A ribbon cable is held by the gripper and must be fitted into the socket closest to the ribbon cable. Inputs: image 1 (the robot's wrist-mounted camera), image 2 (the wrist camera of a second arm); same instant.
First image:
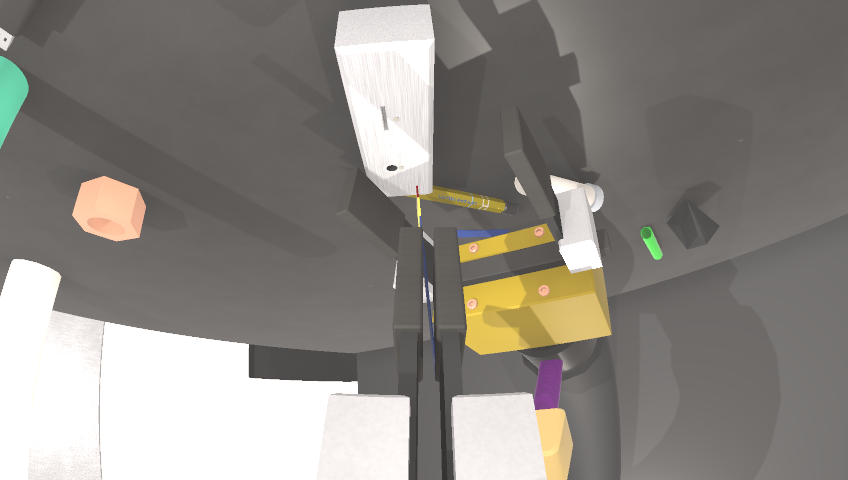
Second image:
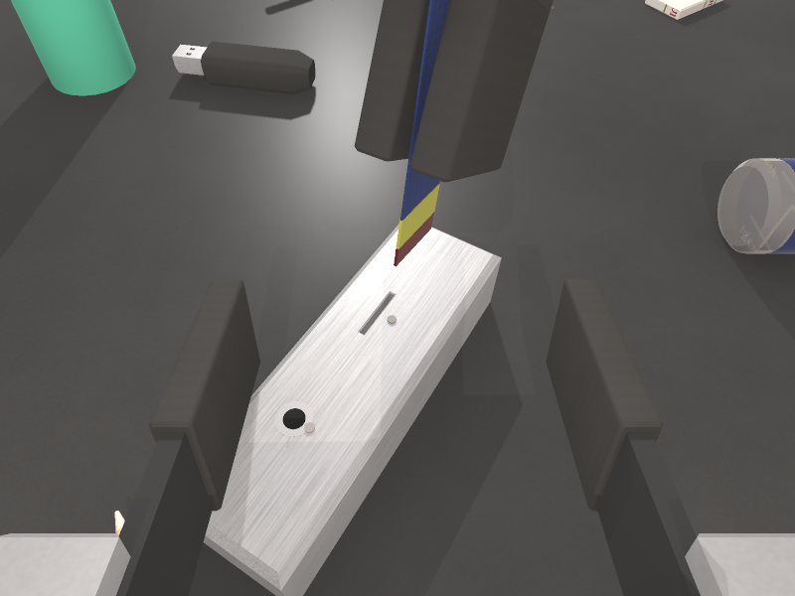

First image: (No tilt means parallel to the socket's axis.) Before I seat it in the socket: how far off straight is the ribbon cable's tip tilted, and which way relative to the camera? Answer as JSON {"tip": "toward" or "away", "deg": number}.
{"tip": "away", "deg": 5}
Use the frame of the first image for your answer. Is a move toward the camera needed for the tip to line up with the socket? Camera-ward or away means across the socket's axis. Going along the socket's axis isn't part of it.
yes
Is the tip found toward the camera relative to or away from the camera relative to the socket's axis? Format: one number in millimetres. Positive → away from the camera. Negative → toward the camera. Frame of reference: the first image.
+2
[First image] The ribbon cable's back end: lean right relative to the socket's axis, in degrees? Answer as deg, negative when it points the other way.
+2
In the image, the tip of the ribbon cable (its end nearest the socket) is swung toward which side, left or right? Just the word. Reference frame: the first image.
left
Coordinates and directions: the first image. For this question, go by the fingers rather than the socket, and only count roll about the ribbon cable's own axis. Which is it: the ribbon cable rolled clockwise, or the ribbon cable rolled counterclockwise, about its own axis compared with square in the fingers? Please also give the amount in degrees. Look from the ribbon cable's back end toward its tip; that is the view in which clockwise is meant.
0°
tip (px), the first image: [417, 197]
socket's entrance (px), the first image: [384, 119]
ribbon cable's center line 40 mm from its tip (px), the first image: [431, 331]
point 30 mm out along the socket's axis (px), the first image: [386, 200]
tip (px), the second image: [413, 246]
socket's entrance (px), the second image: [377, 312]
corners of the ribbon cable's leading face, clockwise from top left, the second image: [428, 227], [431, 228], [396, 266], [393, 265]
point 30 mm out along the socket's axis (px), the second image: [376, 213]
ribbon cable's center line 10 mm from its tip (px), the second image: [420, 201]
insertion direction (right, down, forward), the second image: [-0.02, 0.61, 0.79]
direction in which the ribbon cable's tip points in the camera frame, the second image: [-0.10, 0.65, 0.75]
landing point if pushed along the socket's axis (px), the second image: [406, 337]
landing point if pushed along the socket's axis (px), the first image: [412, 121]
